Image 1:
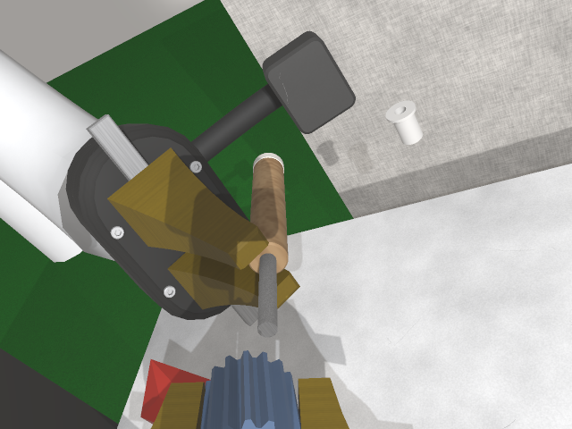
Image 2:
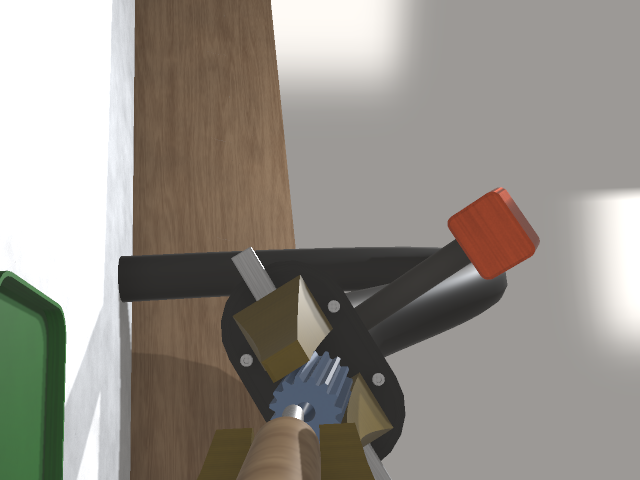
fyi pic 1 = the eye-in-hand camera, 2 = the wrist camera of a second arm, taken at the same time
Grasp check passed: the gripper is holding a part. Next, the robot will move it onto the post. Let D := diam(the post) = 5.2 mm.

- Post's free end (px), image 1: [267, 329]
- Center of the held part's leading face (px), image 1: [249, 390]
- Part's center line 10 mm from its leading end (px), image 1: [250, 418]
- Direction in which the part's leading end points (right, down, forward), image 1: [-0.09, -0.26, 0.96]
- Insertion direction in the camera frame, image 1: [-0.03, -0.50, 0.87]
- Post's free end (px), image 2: [293, 415]
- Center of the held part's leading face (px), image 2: [305, 412]
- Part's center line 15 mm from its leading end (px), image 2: [315, 392]
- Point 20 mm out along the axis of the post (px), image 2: [296, 400]
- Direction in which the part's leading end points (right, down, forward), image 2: [-0.18, 0.10, -0.98]
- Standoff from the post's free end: 20.1 mm
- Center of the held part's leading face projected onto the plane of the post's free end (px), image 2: [303, 429]
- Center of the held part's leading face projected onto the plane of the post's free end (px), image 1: [252, 329]

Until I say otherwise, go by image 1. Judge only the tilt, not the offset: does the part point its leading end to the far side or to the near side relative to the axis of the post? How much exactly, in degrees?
15.0° to the far side

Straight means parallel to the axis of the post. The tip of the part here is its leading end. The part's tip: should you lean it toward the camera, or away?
toward

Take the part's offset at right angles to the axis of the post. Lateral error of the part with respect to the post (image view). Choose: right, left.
Left

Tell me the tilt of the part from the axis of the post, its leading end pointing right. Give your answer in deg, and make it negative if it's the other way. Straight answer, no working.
-3.0

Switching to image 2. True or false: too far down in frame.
True

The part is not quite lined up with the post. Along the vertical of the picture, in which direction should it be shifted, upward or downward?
Upward
